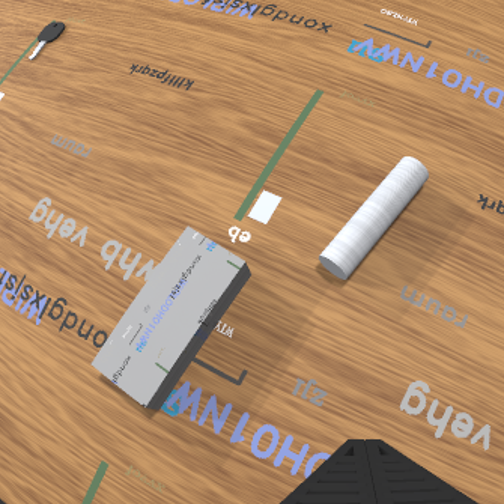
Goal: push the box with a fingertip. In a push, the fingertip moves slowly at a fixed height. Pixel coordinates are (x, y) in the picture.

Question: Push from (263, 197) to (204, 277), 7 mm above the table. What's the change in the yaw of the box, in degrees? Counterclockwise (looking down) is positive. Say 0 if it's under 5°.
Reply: 0
